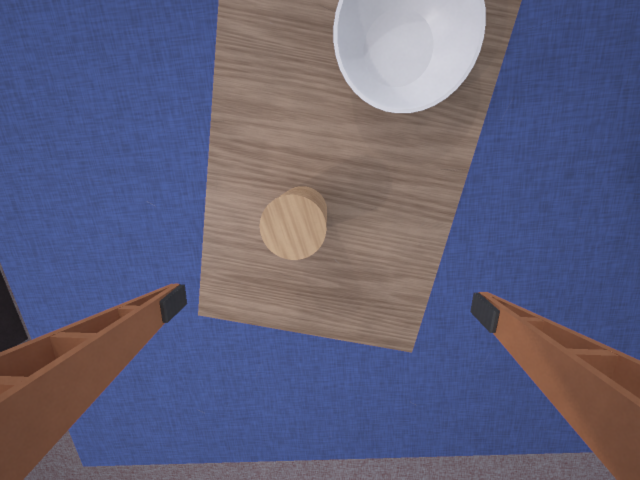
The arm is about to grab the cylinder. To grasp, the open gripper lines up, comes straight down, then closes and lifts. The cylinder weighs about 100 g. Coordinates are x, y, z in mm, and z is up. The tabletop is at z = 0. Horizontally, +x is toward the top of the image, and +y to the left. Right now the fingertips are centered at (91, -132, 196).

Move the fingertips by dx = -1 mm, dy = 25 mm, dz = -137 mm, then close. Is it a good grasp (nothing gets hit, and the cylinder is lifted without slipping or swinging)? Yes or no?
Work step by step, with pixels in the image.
Open fingertips: (237, 222) and (362, 225)
Their height above the table: 59 mm
Way in: clear.
The fingers overlap it by 22 mm from their tips.
Width at the pads: 51 mm
Once gripped, the pads press on it head-on.
Weight: about 100 g
Center of mass: (298, 218), 2 mm horizontally from the middle of where it's gripped
The pads can hold that.
Answer: Yes
